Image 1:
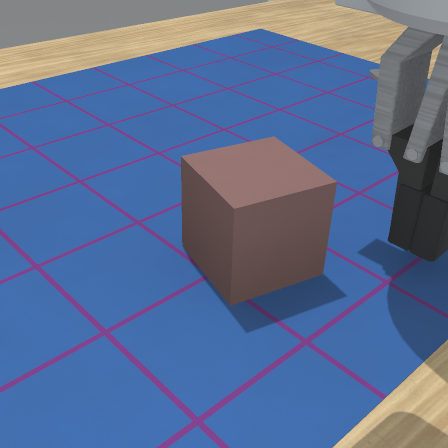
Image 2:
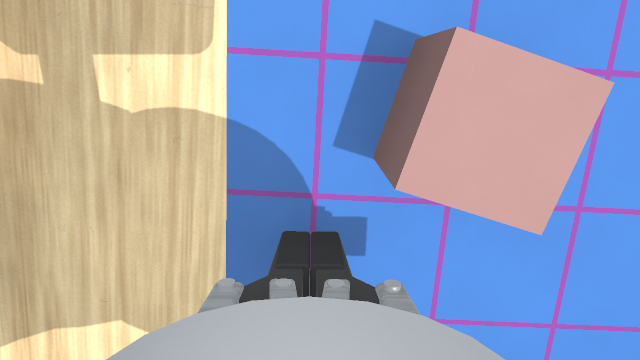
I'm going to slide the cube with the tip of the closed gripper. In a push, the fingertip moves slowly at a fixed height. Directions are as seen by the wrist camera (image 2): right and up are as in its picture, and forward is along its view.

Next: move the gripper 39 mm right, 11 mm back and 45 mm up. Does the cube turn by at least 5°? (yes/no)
yes

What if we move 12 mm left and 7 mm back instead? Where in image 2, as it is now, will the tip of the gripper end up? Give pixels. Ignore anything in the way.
(274, 265)

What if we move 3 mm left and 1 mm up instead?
(302, 257)

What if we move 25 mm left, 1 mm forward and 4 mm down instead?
(244, 270)
